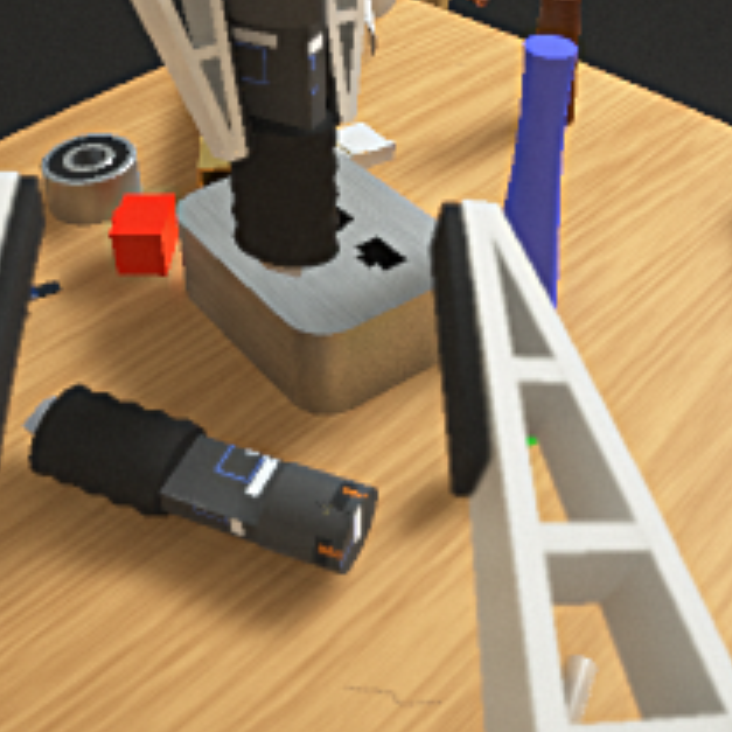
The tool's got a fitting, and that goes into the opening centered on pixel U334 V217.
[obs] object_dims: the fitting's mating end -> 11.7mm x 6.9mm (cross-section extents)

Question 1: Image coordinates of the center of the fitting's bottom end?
[287, 267]
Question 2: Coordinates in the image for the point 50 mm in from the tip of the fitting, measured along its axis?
[278, 71]
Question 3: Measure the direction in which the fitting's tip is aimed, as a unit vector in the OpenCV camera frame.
[-0.01, 0.75, 0.66]
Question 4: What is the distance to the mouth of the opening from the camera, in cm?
26.3 cm
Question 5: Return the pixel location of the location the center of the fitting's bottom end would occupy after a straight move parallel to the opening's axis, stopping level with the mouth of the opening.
[288, 292]
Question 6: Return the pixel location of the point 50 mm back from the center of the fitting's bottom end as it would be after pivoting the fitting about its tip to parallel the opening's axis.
[277, 71]
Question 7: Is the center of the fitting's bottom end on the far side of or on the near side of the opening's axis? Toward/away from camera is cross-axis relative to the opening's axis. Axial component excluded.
near side
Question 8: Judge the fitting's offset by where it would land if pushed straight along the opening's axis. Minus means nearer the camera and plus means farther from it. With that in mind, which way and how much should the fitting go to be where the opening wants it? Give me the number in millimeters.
+29.8 mm
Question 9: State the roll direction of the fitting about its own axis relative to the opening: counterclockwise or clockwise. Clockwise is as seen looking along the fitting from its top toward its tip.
counterclockwise
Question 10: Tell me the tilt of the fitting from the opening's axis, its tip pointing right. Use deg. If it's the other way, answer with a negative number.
0
